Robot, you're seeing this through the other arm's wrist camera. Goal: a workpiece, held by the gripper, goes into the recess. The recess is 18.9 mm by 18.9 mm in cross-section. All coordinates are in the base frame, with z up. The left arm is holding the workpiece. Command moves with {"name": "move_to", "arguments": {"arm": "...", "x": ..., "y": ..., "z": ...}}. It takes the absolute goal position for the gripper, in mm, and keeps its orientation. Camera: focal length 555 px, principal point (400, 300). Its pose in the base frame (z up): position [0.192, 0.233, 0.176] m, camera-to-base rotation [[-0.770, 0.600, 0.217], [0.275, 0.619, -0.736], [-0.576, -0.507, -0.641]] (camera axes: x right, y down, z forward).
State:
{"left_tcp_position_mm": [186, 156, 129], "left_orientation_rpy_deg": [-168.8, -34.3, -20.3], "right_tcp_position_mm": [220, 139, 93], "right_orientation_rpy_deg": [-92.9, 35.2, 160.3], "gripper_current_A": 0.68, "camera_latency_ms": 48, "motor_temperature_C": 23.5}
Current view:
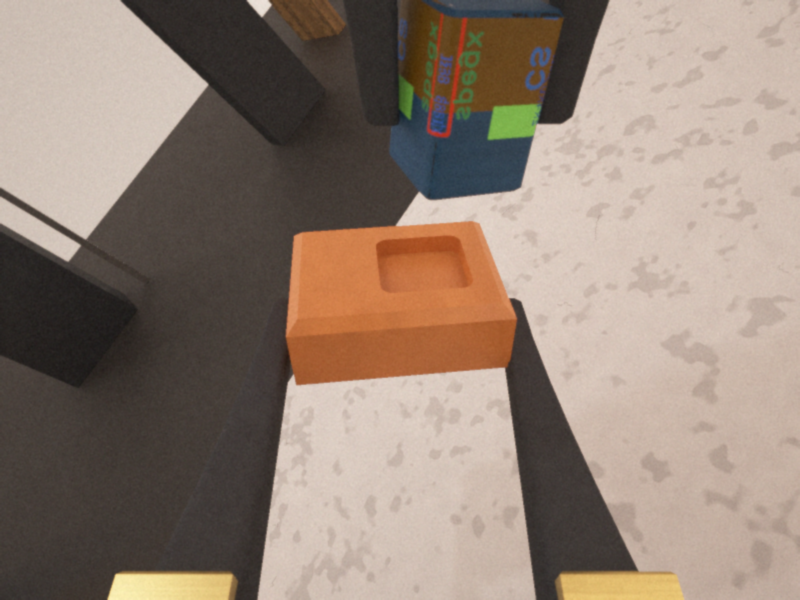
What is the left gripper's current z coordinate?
129

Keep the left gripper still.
{"name": "move_to", "arguments": {"arm": "left", "x": 186, "y": 156, "z": 129}}

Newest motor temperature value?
23.5 C

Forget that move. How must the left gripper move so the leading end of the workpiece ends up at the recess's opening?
{"name": "move_to", "arguments": {"arm": "left", "x": 203, "y": 144, "z": 108}}
